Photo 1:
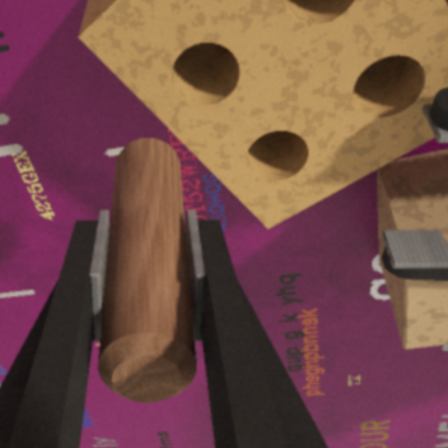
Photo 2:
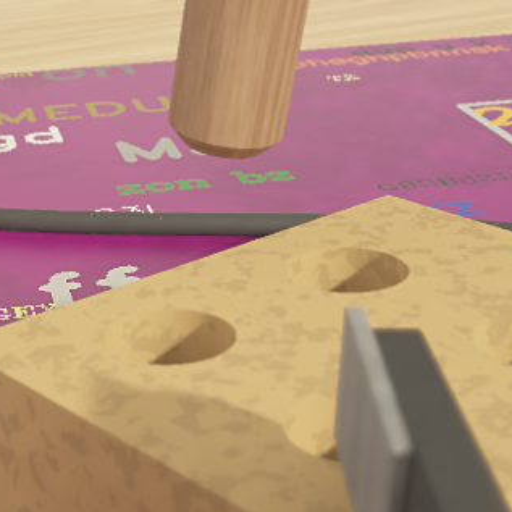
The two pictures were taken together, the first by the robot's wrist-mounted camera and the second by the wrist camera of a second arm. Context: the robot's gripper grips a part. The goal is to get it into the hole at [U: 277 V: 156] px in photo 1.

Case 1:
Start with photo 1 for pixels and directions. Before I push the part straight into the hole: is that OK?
Not yet. Tilt the part's rear end 4° left and 9° farther from the camera, pivoting on its tip. Move the part 26.1 mm right and 8.2 mm farther from the camera. Then push it straight in.
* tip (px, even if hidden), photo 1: [147, 163]
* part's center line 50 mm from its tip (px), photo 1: [147, 344]
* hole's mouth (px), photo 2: [168, 336]
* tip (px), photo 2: [222, 143]
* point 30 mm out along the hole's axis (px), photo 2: [162, 7]
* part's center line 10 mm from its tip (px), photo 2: [238, 51]
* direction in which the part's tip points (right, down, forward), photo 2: [-0.12, 0.82, 0.56]
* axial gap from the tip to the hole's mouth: 10.5 mm
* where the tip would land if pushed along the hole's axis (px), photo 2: [222, 236]
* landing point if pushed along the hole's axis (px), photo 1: [150, 132]

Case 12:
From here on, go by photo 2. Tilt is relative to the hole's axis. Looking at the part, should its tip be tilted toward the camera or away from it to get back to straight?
toward

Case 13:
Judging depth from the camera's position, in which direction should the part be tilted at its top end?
Away from the camera's position
